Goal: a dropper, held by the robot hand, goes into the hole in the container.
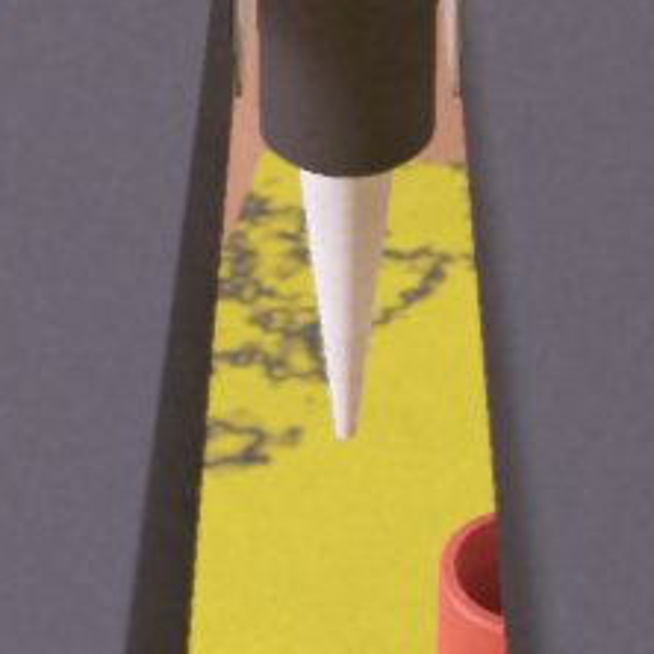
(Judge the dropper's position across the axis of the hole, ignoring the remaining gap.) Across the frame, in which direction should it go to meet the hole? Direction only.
right

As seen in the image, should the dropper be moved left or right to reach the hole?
Right

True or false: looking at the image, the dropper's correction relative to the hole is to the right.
True

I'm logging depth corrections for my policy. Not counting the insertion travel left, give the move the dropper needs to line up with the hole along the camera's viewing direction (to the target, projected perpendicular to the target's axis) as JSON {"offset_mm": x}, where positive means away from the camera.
{"offset_mm": -9.8}
